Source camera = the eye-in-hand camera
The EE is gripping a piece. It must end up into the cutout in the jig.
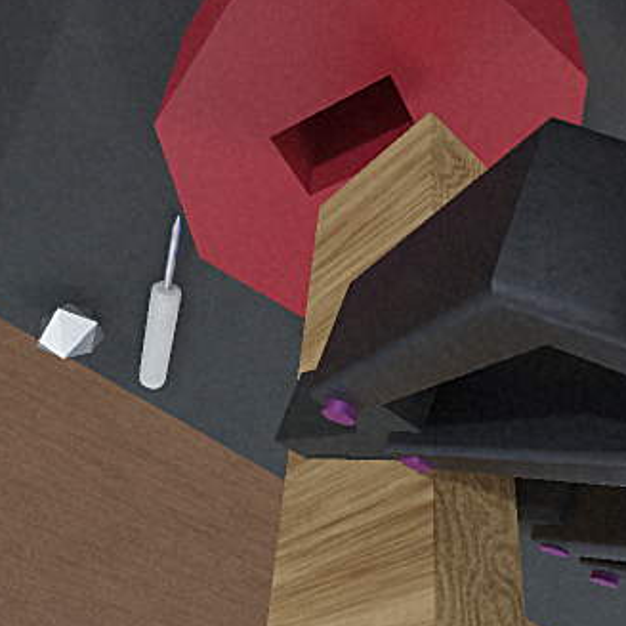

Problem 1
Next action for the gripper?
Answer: Turn the piece 17° clockwise, as seen from its back end. Shift the piece 14.5 mm left and 4.8 mm farther from the camera. Then push it straight in.
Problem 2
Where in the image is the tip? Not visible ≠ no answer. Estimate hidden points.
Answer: [401, 186]
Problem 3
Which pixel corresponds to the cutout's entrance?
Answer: [346, 140]
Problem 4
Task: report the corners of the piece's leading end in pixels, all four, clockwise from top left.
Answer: [325, 204], [429, 114], [483, 168], [377, 247]
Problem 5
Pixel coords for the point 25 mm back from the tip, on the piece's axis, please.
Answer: [399, 256]
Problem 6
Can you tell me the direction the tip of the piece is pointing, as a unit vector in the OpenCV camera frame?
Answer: [0.09, -0.82, 0.56]
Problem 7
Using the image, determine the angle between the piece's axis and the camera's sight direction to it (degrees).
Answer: 36
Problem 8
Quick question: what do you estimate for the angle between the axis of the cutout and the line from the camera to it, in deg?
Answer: 33
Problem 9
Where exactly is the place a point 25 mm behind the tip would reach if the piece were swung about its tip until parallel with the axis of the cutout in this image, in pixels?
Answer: [400, 256]
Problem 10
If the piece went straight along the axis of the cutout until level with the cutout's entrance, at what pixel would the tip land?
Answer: [402, 124]
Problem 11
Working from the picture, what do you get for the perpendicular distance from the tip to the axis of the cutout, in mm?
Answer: 15.3
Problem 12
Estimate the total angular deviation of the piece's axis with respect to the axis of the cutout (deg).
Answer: 1
